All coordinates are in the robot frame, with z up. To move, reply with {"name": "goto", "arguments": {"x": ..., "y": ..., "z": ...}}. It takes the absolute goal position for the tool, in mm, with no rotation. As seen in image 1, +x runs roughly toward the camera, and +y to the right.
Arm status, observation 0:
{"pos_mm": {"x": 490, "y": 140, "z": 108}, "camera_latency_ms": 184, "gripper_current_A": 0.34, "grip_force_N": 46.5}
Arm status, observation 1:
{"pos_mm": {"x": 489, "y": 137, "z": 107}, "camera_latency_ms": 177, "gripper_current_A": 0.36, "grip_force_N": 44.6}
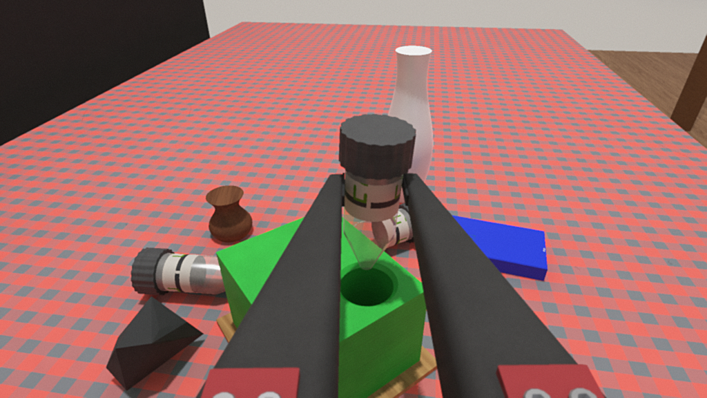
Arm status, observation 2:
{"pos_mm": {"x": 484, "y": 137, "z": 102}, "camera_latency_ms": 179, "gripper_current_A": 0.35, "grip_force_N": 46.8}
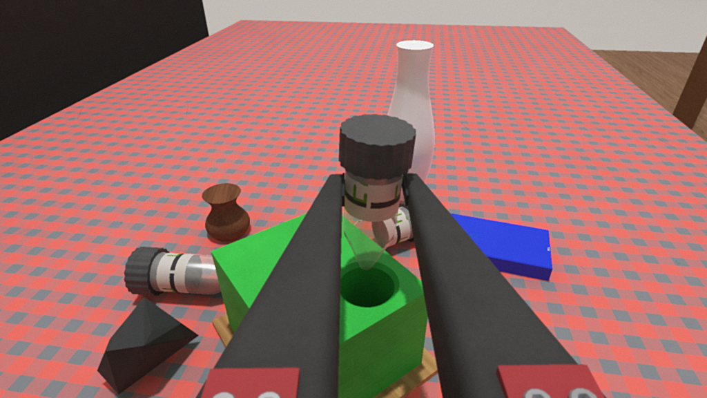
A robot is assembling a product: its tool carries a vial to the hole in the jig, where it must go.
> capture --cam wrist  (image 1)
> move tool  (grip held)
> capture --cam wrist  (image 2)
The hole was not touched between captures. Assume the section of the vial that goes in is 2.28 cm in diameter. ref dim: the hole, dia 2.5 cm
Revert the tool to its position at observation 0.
{"name": "goto", "arguments": {"x": 490, "y": 140, "z": 108}}
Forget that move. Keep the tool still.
{"name": "goto", "arguments": {"x": 484, "y": 137, "z": 102}}
